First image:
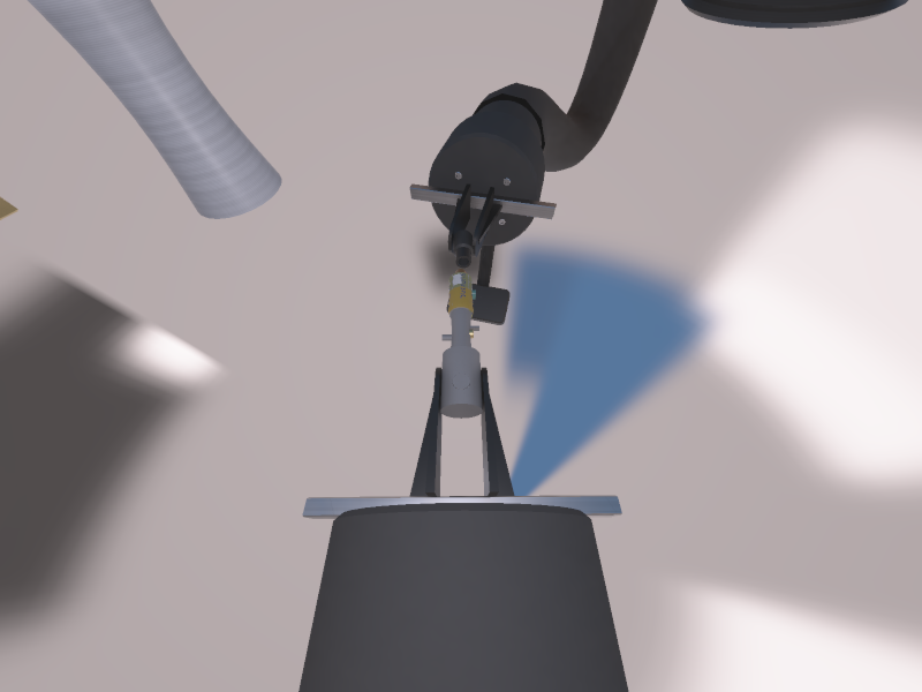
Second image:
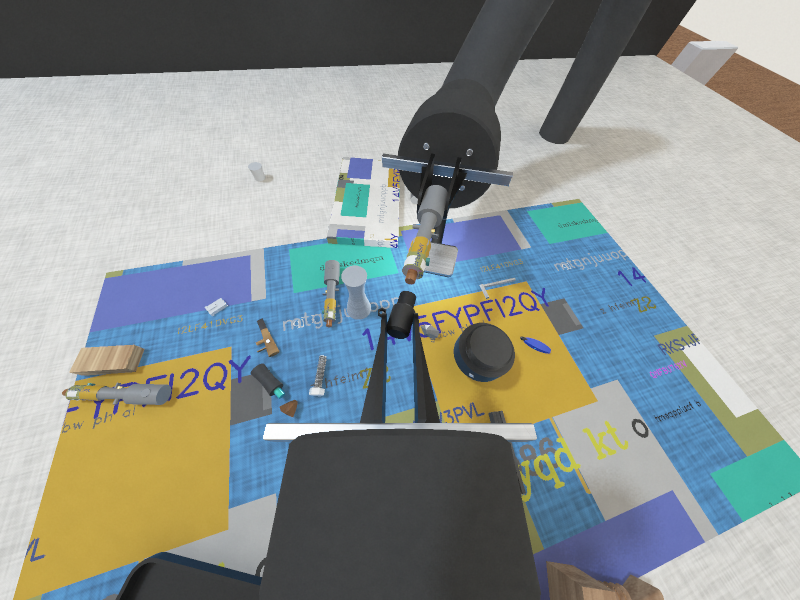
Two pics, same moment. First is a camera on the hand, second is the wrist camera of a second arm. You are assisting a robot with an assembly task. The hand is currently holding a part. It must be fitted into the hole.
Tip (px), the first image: (460, 272)
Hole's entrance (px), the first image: (463, 262)
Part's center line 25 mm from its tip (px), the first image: (460, 305)
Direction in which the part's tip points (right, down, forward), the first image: [-0.01, -0.83, 0.56]
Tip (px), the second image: (409, 281)
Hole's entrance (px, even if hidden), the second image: (408, 295)
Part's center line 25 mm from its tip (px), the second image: (419, 250)
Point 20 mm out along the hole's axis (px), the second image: (416, 268)
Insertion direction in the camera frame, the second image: [-0.26, 0.81, -0.52]
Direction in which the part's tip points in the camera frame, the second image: [-0.26, 0.81, -0.52]
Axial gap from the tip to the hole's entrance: 11 mm
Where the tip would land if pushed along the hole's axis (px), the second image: (405, 297)
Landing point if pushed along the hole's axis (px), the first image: (460, 259)

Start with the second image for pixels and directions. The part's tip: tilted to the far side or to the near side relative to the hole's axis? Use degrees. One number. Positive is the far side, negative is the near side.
0

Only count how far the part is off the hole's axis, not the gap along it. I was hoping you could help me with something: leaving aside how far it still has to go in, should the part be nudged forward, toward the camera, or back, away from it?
forward

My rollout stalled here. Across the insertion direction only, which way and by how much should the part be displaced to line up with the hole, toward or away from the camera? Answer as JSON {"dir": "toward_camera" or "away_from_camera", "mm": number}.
{"dir": "toward_camera", "mm": 2}
